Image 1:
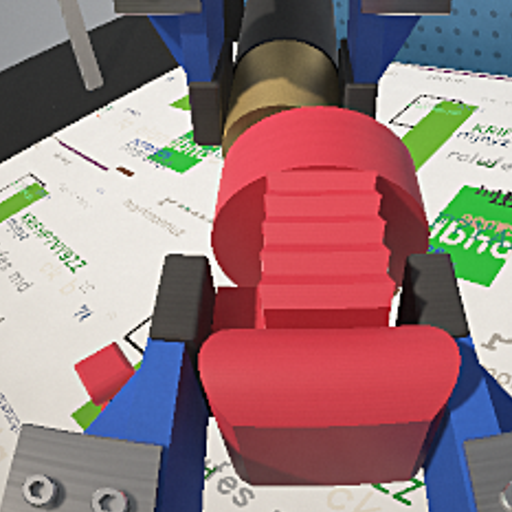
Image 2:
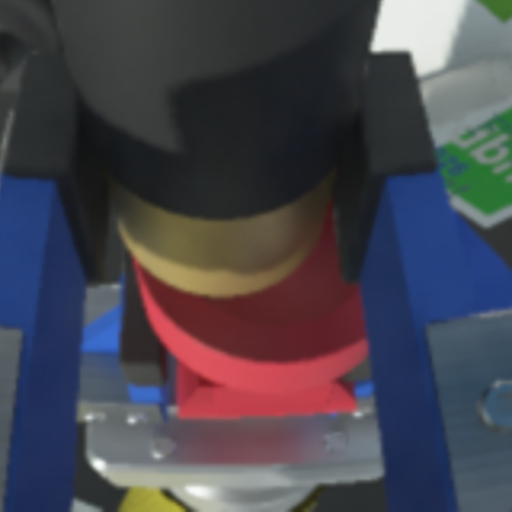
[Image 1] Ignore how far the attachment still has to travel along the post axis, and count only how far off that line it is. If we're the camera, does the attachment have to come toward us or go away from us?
away from us

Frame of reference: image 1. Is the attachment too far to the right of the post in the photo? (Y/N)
Y

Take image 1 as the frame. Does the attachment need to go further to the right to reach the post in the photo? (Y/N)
N

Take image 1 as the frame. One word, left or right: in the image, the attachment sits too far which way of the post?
right

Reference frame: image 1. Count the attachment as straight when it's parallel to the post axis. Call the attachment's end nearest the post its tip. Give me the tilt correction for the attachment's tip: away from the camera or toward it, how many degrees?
Toward the camera, 2.9°

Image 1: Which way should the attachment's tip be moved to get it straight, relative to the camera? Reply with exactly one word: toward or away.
toward

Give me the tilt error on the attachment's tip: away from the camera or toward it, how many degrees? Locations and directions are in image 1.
Away from the camera, 2.9°
